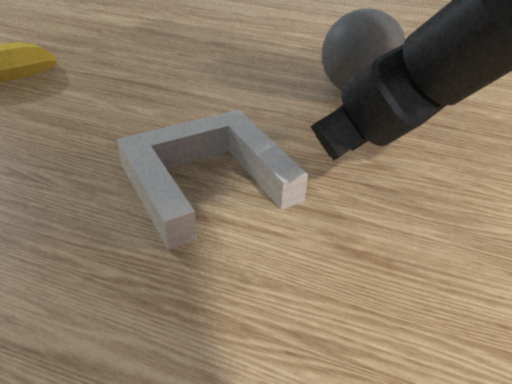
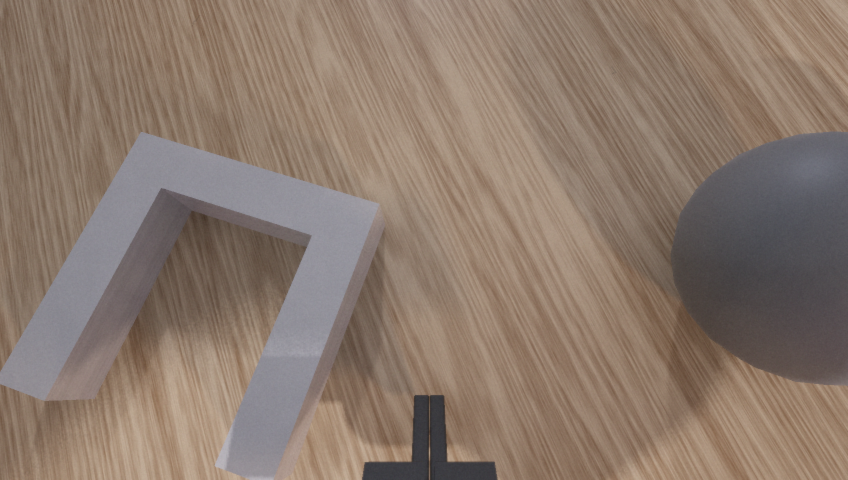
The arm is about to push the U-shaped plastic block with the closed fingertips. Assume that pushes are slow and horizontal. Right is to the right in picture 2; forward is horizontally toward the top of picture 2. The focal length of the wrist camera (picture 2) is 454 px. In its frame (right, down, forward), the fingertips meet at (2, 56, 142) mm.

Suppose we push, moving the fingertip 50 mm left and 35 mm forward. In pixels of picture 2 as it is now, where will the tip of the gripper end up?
(281, 306)

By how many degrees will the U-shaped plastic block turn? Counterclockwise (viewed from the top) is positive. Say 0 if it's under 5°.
0
